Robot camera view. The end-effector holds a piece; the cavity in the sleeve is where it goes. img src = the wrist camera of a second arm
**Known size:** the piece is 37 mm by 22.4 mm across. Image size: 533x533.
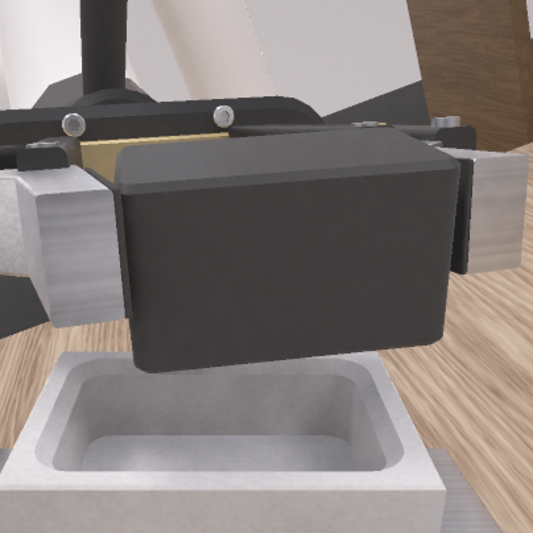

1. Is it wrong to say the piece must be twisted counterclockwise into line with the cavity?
Yes

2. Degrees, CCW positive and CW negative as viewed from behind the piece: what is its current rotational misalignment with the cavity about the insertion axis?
7°

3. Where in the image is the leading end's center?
[276, 321]

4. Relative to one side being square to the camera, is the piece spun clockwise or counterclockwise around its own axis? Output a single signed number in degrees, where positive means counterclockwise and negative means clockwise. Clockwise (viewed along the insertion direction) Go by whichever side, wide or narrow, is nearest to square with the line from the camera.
11

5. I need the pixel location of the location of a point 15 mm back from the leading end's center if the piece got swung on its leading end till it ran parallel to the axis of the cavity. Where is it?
[280, 208]

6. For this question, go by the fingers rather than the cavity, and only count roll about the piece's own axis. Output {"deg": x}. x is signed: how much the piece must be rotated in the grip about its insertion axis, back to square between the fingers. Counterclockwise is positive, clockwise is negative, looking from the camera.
{"deg": 9}

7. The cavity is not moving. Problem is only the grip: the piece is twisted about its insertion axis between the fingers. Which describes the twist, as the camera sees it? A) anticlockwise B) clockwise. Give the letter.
B

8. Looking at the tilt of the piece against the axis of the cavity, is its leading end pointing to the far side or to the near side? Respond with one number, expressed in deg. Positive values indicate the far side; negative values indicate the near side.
3

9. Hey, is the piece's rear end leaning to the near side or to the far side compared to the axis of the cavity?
Near side

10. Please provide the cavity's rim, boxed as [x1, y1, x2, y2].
[44, 363, 394, 462]

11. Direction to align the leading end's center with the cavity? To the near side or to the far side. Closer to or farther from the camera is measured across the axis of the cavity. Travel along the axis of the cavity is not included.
Near side

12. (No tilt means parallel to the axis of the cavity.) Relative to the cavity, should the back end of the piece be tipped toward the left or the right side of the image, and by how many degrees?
Toward the right side, 3 degrees

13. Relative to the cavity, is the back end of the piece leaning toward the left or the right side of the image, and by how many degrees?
Toward the left side, 3 degrees

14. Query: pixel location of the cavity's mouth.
[219, 406]

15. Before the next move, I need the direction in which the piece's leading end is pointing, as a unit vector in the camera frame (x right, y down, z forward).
[0.05, 0.90, 0.43]

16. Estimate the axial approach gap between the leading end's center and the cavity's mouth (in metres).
0.0098

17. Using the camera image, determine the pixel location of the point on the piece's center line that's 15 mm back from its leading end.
[274, 209]

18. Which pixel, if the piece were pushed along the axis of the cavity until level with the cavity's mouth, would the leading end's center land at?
[273, 387]

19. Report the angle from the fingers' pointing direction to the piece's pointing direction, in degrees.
98
